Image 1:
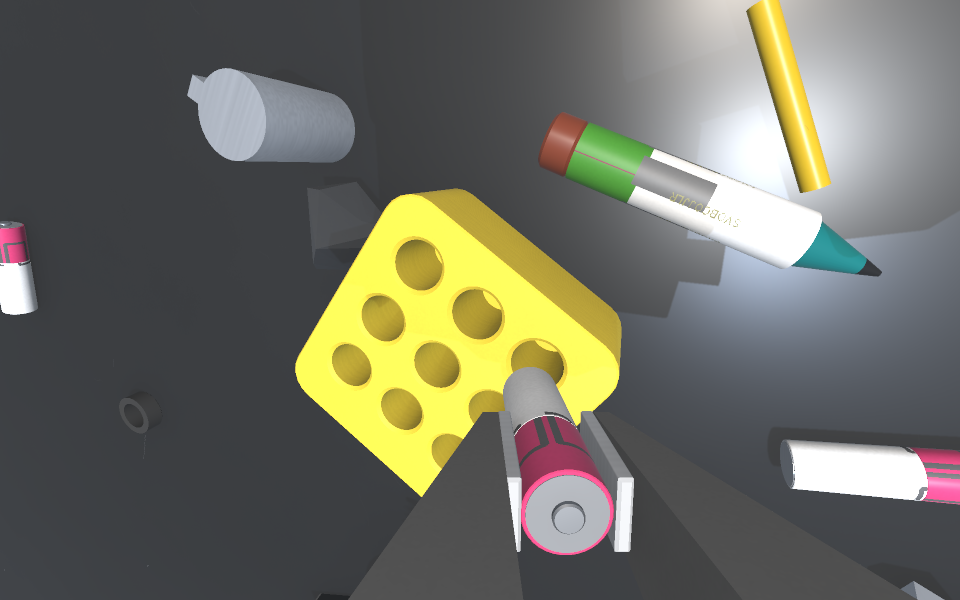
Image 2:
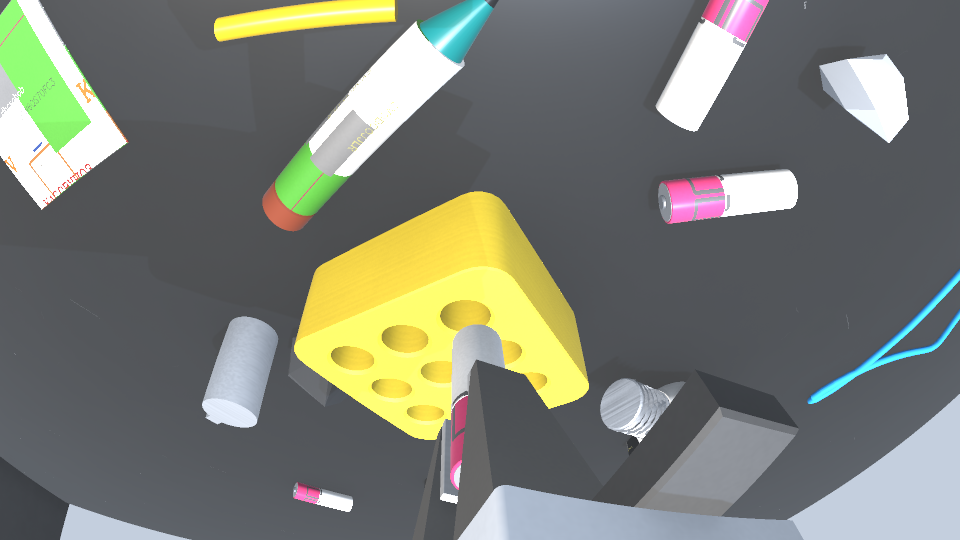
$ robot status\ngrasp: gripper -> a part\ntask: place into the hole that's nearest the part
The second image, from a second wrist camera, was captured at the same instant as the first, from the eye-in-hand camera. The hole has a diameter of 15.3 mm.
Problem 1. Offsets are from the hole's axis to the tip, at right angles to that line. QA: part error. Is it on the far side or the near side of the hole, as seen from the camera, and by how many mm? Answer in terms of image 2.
Far side, 1 mm
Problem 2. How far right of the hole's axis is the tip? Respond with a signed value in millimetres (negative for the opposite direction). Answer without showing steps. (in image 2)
+3
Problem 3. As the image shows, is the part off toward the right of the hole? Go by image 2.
Yes
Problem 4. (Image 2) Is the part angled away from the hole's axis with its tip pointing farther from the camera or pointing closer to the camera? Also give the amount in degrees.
farther, 20.2°
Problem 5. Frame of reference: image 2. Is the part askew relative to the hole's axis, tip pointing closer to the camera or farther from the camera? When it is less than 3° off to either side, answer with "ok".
farther
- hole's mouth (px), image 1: (536, 367)
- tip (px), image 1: (529, 392)
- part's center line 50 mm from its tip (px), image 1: (567, 514)
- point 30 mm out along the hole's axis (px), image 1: (508, 424)
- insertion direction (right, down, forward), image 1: [0.32, -0.27, 0.91]
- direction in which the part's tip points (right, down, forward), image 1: [0.00, -0.14, 0.99]
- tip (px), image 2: (476, 344)
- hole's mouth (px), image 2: (465, 319)
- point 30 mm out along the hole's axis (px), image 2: (467, 408)
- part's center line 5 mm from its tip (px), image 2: (477, 354)
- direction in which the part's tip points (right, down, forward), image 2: [-0.04, -0.41, 0.91]
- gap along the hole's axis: 8 mm
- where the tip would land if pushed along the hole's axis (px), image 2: (476, 322)
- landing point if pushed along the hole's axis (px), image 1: (535, 378)
